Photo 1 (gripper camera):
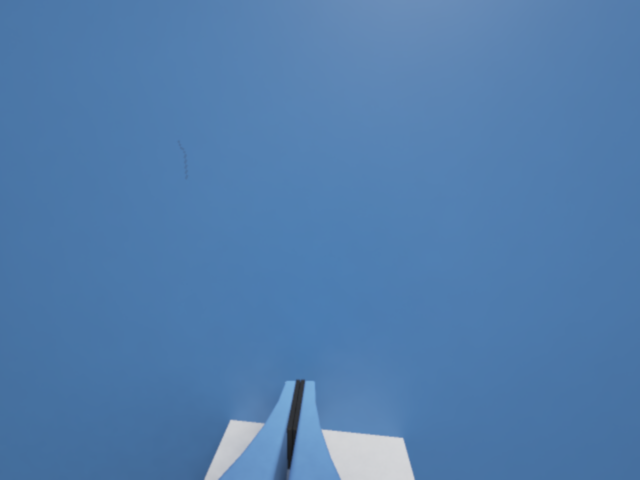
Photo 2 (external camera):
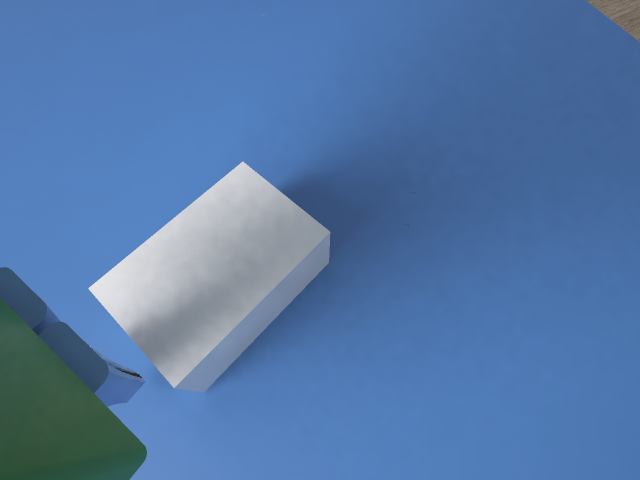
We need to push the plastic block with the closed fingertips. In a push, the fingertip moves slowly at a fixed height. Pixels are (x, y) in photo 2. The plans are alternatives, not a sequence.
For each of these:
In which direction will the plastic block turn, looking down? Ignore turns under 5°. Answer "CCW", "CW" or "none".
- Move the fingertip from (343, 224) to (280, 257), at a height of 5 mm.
none
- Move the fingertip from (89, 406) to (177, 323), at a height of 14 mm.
none
